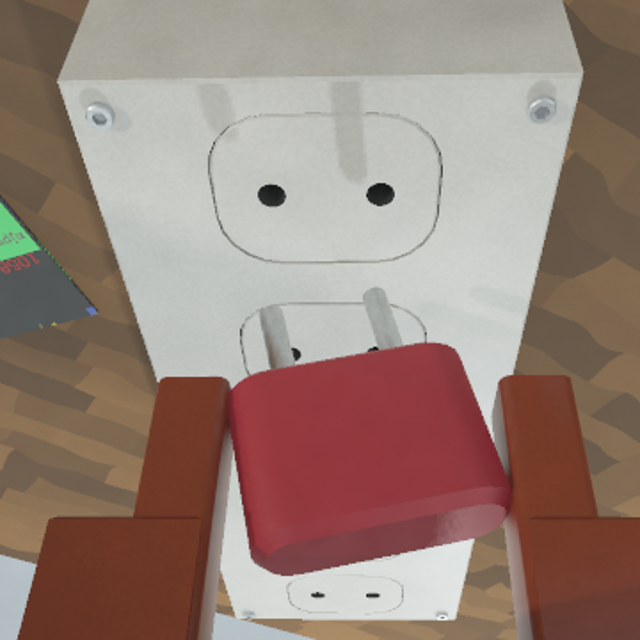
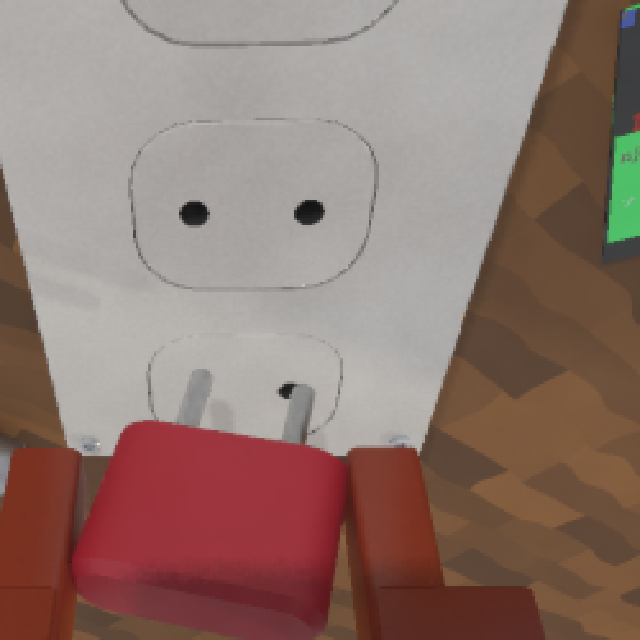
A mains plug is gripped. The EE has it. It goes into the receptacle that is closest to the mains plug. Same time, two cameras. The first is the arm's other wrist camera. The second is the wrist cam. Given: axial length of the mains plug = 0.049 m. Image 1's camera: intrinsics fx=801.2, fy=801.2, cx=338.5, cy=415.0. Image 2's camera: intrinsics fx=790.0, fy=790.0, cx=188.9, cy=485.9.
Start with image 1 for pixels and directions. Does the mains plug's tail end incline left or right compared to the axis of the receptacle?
right
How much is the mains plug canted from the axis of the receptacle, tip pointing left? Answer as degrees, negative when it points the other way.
+13
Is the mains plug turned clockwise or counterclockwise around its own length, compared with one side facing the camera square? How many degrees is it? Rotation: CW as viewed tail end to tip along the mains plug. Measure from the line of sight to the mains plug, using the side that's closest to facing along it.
clockwise, 8 degrees
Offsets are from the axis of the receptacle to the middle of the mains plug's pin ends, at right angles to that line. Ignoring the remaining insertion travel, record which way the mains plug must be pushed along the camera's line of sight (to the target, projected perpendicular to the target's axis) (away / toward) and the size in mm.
Toward, 14.7 mm
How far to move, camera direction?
14.7 mm toward the camera.
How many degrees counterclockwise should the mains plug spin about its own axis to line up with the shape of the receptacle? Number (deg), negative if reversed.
0
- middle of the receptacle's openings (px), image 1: (326, 195)
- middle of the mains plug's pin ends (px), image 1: (322, 302)
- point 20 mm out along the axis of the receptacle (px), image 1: (322, 275)
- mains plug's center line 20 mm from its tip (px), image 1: (345, 388)
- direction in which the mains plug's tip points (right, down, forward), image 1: [-0.21, -0.79, 0.57]
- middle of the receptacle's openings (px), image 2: (244, 391)
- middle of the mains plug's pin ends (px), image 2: (253, 382)
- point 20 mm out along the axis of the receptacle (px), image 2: (246, 466)
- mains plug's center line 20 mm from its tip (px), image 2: (230, 464)
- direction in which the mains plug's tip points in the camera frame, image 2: [0.24, -0.77, 0.59]
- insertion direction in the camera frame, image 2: [0.02, -0.80, 0.60]
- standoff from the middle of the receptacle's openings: 1.17 cm
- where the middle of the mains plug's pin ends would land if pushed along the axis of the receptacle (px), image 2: (251, 339)
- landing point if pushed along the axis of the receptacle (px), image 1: (324, 258)
